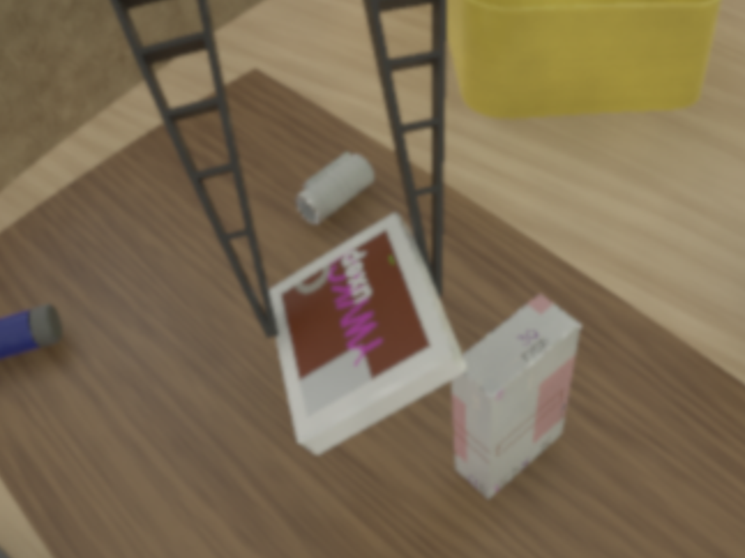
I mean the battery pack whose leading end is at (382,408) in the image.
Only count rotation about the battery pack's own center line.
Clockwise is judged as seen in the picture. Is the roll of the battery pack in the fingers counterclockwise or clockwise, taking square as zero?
Counterclockwise
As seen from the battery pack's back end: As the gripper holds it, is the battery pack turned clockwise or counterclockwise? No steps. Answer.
Clockwise
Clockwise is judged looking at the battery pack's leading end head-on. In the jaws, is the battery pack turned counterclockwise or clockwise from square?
Counterclockwise
